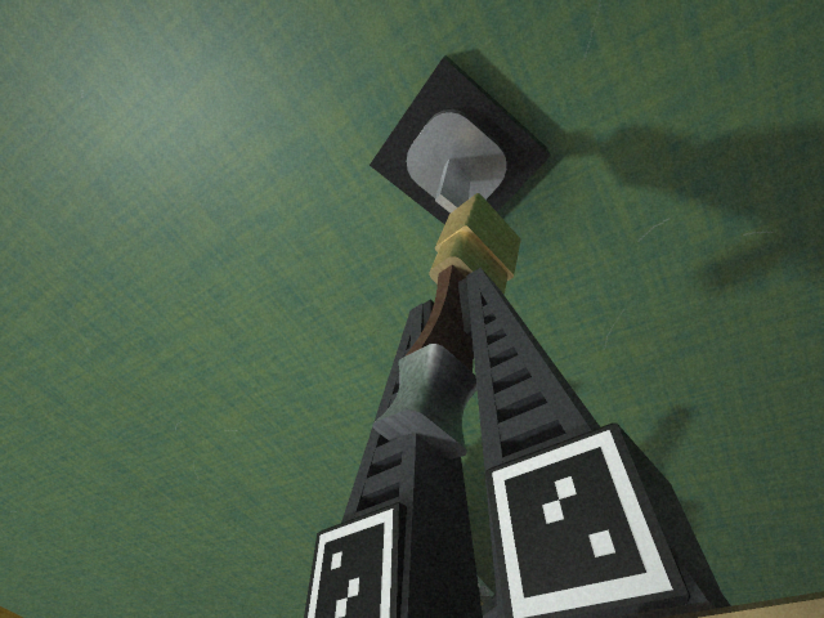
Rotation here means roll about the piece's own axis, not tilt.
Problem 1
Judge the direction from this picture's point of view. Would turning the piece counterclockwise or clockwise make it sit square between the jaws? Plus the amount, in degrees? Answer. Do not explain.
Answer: clockwise, 6 degrees
